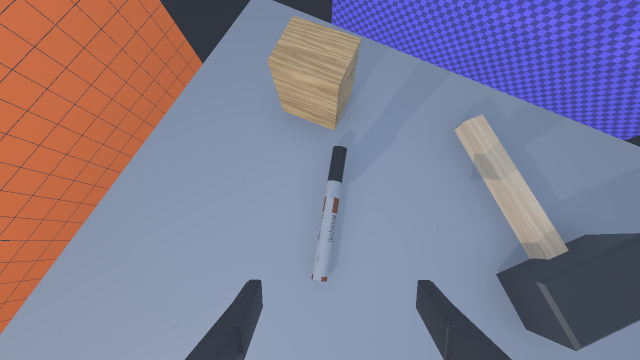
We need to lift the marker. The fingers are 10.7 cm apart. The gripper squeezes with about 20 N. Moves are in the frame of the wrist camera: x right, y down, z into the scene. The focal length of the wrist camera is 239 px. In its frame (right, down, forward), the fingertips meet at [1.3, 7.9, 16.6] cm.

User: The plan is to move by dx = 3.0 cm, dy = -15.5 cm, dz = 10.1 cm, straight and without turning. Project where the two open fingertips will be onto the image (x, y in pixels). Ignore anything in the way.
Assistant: [310, 113] and [406, 112]

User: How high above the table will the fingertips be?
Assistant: 2.1 cm

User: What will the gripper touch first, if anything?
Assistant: The wooden block

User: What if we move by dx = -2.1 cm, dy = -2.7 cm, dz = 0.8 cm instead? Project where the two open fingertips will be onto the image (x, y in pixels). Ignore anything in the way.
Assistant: [235, 252] and [382, 252]

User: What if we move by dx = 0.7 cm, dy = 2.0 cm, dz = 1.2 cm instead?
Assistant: [276, 312] and [420, 313]

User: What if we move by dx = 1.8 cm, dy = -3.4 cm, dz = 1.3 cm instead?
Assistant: [290, 240] and [434, 239]

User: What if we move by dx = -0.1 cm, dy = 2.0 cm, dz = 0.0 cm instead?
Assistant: [261, 322] and [415, 323]
